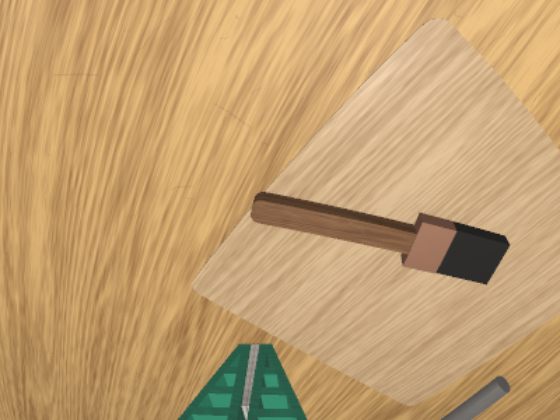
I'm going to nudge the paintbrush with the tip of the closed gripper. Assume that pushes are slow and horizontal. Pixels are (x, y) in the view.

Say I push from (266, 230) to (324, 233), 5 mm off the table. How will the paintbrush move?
It slides along with almost no turn.
